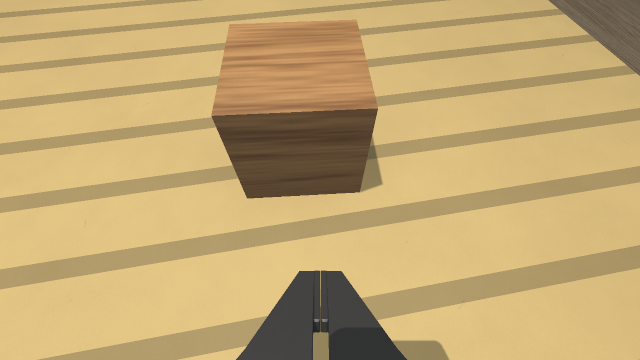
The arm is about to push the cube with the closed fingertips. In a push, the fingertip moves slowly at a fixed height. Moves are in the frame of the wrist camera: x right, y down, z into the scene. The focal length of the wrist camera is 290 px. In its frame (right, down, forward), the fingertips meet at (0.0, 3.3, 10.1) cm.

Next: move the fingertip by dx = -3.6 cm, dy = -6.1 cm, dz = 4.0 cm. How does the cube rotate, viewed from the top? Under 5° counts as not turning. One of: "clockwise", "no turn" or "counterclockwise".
clockwise

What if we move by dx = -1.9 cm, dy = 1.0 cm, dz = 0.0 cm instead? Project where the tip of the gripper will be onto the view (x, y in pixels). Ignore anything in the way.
(266, 305)
